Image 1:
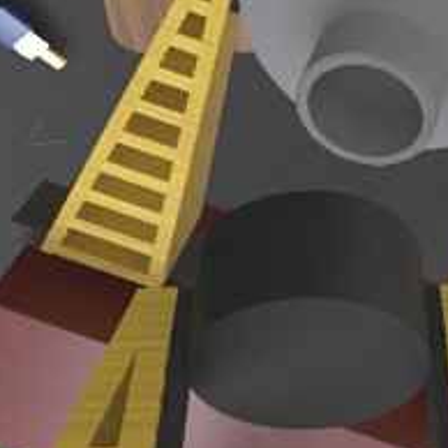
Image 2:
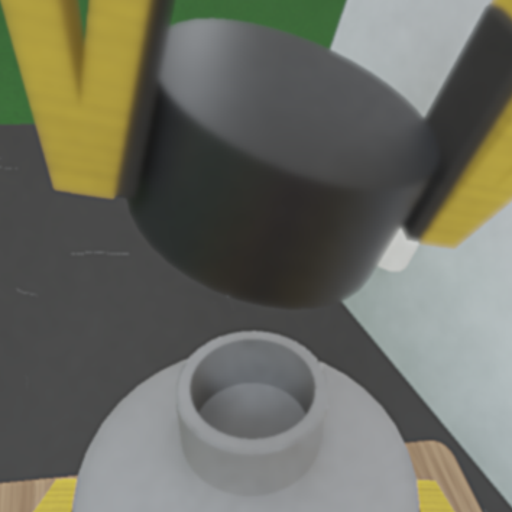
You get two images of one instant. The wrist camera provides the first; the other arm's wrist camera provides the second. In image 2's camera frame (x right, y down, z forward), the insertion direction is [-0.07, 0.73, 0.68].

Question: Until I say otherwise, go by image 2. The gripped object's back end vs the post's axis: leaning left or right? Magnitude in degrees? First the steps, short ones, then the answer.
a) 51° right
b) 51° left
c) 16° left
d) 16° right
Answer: Leading end at (257, 215)
10 mm back along its center line: (293, 123)
If it were straight, that would be at (260, 115)
The difference has a component of 32.9 px right
At about 12.06 px/mm, that's 32.9 / 12.06 = 2.7 mm
Its back end leans asin(2.7 / 10) = 16° that way, so its leading end points left
So: d
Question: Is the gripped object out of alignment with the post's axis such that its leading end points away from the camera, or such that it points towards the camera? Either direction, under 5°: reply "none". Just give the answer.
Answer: none
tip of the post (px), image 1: (364, 112)
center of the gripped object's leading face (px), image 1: (310, 260)
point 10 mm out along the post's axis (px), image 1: (346, 164)
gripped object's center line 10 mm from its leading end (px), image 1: (309, 344)
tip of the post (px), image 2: (253, 385)
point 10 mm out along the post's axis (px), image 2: (254, 330)
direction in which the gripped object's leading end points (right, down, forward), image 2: [-0.34, 0.67, 0.66]
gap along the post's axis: 25.6 mm
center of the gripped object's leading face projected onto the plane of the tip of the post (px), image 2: (253, 383)
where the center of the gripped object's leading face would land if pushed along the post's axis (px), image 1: (364, 110)
